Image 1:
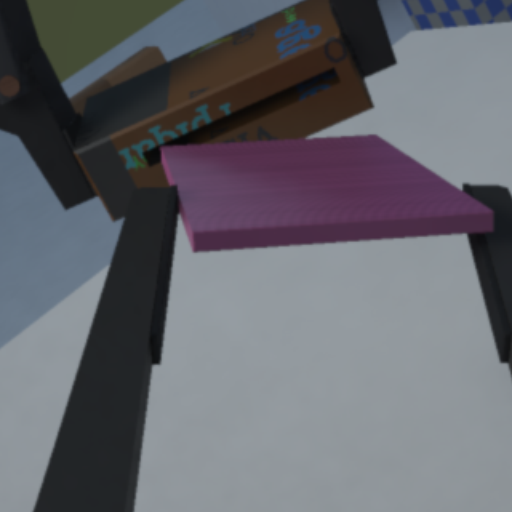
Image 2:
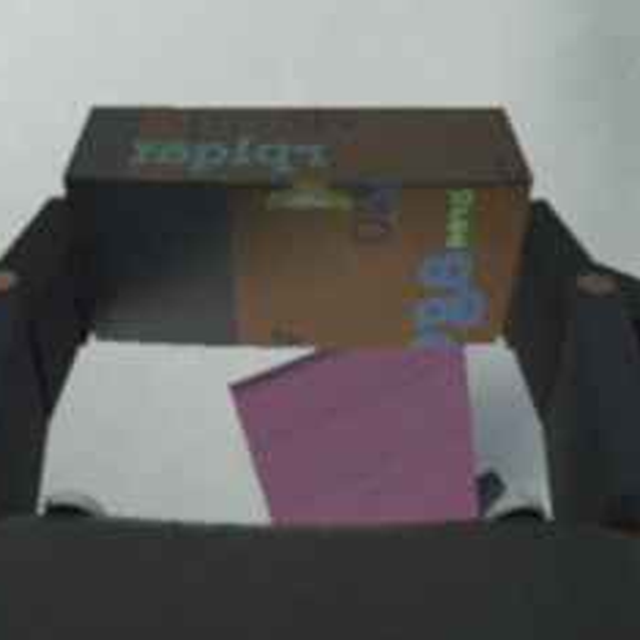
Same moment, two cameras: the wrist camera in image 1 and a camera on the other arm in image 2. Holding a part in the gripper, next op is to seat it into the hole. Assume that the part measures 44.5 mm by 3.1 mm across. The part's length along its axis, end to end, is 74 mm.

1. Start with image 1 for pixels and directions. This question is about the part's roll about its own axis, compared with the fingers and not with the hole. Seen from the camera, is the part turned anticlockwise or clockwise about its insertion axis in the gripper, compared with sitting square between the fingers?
Anticlockwise
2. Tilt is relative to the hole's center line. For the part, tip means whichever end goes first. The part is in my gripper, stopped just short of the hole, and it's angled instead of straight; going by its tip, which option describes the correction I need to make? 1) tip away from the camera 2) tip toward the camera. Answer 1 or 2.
2
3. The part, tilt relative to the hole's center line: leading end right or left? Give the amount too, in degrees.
Left, 7°
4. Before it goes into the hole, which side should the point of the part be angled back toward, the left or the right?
It should be angled back toward the right.
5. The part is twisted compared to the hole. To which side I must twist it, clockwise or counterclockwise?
Counterclockwise
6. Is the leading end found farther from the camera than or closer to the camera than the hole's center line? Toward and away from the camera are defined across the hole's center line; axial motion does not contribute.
Farther
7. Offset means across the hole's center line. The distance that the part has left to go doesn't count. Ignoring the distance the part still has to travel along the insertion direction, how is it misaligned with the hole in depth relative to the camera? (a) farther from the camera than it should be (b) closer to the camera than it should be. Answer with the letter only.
a
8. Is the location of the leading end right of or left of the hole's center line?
Right
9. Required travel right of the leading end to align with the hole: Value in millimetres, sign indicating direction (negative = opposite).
-5.5
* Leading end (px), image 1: (269, 147)
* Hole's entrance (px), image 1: (240, 117)
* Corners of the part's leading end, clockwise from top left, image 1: (160, 146), (375, 134), (376, 148), (161, 161)
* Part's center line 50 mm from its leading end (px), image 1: (314, 197)
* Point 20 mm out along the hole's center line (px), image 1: (243, 155)
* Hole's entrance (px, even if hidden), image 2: (325, 314)
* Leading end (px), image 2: (347, 341)
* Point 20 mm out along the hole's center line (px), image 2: (321, 391)
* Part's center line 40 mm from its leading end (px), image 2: (376, 490)
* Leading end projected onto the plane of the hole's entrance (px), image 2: (350, 295)
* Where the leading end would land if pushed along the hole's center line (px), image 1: (267, 126)
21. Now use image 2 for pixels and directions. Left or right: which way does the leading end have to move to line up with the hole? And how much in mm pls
Left, 4.0 mm
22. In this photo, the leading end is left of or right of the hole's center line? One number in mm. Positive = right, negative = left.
+4.0
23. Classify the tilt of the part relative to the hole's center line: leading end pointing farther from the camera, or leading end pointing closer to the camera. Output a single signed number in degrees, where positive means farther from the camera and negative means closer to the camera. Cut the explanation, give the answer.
+9
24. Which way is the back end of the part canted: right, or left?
It's canted right.
